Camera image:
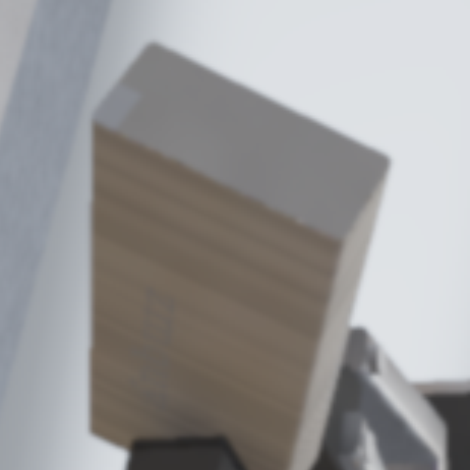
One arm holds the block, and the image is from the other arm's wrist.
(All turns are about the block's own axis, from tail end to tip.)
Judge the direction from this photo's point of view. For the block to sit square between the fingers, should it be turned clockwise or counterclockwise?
Counterclockwise
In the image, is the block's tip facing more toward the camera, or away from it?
Toward
